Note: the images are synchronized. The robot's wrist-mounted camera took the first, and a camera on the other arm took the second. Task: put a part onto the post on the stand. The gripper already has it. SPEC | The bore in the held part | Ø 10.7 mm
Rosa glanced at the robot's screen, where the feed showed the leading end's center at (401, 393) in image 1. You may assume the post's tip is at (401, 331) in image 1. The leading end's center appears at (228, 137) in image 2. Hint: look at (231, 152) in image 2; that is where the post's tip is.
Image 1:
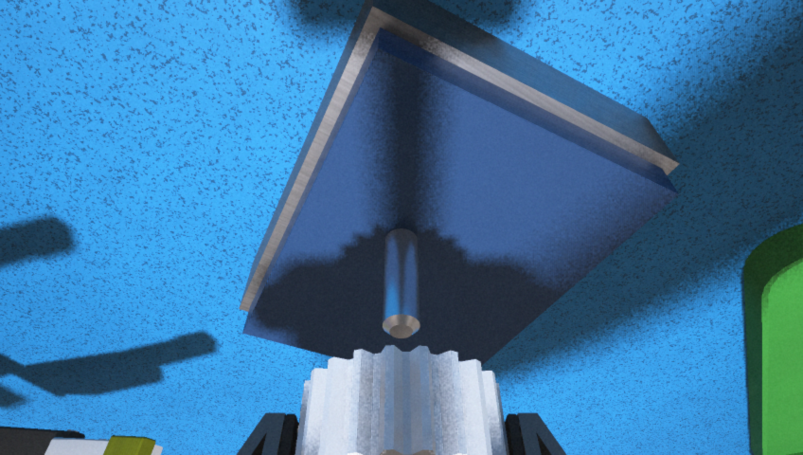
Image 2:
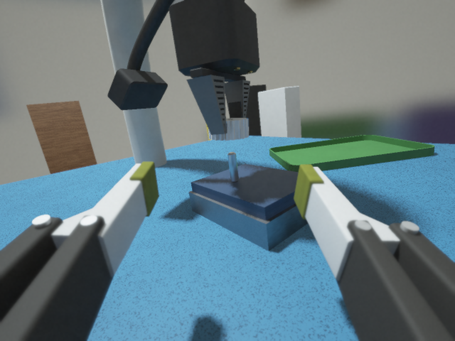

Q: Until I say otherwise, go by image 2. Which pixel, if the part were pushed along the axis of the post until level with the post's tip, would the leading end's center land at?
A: (230, 152)

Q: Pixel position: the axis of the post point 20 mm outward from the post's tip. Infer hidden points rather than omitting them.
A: (229, 133)

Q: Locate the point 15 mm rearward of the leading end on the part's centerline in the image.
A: (228, 122)

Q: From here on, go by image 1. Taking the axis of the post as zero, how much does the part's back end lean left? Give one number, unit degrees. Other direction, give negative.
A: 0

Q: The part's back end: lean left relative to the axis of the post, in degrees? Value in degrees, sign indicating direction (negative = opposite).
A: 0

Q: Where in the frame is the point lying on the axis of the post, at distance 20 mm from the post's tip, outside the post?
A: (401, 413)

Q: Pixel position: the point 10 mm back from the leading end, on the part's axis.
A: (401, 442)

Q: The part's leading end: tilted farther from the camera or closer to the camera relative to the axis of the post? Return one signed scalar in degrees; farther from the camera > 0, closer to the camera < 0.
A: -4

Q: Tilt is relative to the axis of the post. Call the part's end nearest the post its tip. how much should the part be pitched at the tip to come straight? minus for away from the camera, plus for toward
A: -4°

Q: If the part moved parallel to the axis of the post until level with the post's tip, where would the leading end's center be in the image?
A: (401, 329)

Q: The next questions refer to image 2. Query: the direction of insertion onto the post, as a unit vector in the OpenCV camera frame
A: [0.13, 0.96, 0.27]

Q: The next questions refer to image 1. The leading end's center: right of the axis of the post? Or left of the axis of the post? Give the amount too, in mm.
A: Right, 0.1 mm

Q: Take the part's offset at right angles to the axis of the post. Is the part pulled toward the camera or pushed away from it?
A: pulled

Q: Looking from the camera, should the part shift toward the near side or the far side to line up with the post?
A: Far side
